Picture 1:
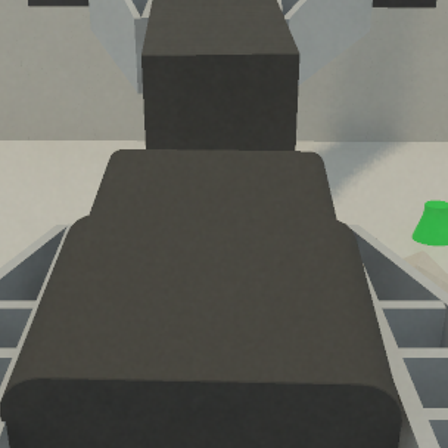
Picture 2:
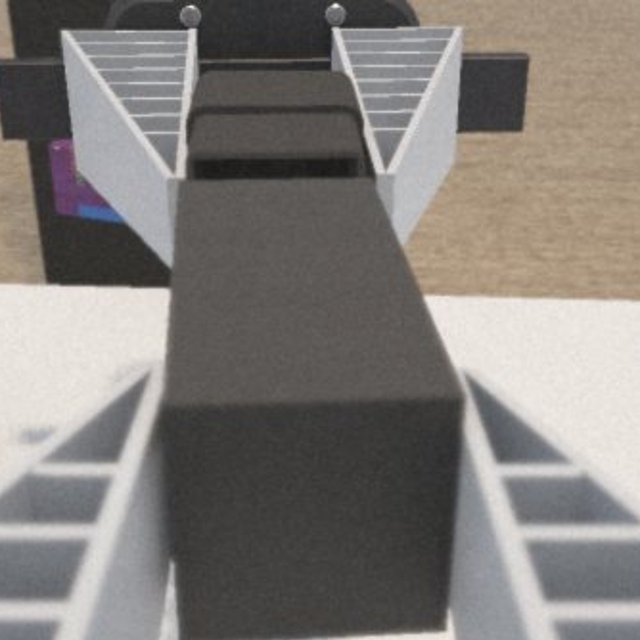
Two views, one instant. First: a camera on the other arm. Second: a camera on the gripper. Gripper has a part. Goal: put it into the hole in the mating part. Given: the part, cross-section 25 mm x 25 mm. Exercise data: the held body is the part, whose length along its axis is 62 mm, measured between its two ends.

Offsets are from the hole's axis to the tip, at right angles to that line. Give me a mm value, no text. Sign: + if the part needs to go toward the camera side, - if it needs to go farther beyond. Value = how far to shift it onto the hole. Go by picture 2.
-5.8
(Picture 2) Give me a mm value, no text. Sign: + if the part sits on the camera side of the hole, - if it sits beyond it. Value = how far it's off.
5.8
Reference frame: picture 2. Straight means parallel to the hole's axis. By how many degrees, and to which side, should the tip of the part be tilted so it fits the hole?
3° to the right
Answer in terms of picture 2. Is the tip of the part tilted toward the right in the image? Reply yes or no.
no
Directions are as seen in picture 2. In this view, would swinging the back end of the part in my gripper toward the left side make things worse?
No
